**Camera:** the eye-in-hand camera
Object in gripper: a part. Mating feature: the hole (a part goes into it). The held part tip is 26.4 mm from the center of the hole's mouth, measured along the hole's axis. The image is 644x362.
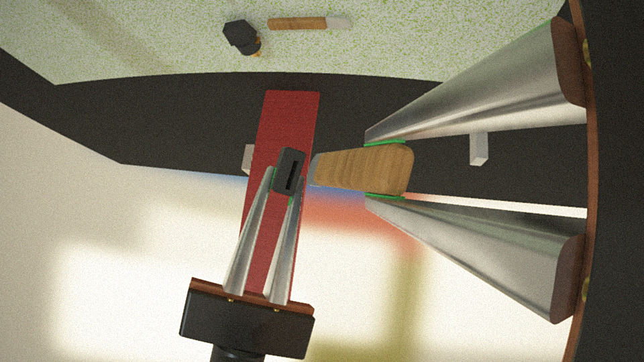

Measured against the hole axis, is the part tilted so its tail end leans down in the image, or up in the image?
up
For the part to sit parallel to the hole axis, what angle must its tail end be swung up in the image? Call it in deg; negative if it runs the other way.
-4
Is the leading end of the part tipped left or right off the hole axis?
left
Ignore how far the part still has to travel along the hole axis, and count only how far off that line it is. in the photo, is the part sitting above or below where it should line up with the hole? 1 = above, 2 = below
1
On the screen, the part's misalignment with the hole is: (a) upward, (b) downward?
(a) upward
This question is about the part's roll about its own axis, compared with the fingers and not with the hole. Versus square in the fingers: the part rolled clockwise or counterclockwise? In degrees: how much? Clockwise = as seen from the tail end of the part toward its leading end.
17° clockwise
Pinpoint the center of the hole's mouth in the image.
(291, 175)
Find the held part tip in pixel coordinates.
(309, 169)
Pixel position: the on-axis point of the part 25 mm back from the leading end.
(321, 169)
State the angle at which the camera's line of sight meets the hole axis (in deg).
11
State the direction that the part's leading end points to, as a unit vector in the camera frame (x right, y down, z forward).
[-0.31, -0.02, 0.95]
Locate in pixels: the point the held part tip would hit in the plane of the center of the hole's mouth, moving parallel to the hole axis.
(300, 167)
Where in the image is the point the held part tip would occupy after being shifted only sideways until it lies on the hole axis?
(299, 178)
